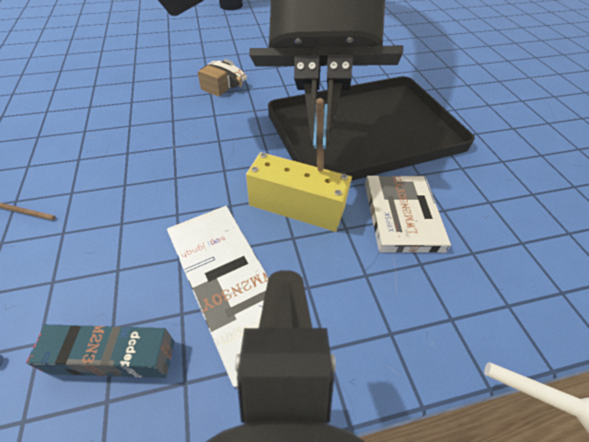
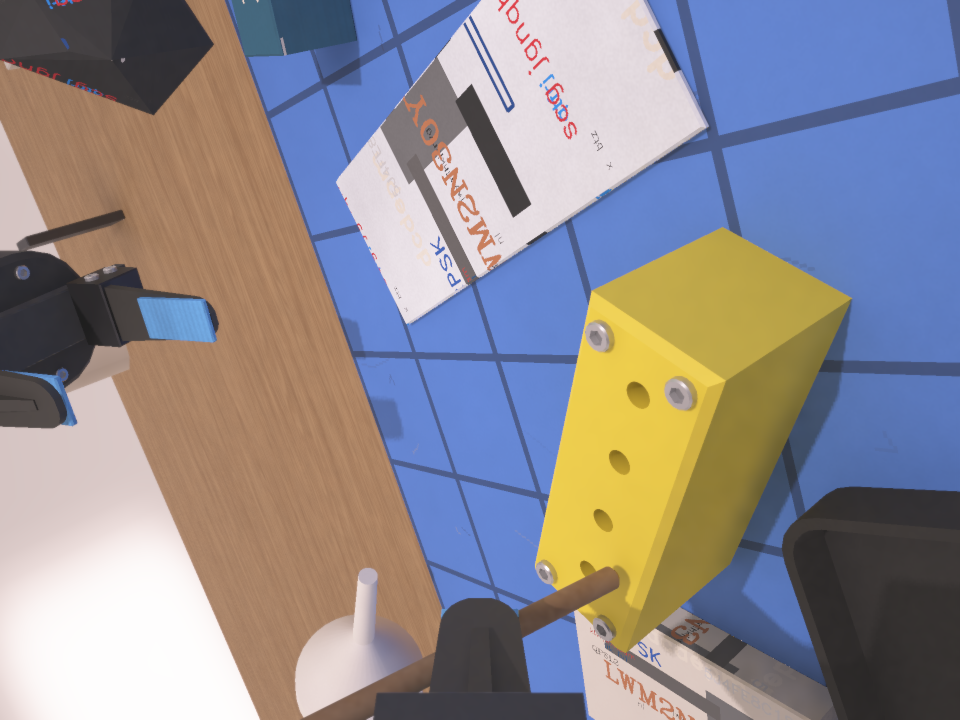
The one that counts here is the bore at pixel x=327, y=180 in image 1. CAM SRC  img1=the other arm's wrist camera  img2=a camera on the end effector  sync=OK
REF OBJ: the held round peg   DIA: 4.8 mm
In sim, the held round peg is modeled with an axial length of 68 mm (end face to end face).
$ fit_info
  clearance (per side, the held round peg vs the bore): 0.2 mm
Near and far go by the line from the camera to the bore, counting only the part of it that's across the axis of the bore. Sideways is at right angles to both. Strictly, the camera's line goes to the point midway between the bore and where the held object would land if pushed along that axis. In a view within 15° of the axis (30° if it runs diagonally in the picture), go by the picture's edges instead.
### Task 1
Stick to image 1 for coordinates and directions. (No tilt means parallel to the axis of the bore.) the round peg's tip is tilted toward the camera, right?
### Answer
no

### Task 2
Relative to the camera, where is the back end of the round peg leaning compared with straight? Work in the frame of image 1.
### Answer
Toward the camera

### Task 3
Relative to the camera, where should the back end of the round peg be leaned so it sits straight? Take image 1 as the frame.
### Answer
Away from the camera

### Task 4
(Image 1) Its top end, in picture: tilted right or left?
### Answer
left

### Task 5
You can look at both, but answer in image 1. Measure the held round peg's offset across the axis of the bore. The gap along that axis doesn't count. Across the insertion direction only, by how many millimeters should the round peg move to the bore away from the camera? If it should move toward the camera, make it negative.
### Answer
-8.8 mm

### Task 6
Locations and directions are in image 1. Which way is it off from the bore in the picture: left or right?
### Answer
Left
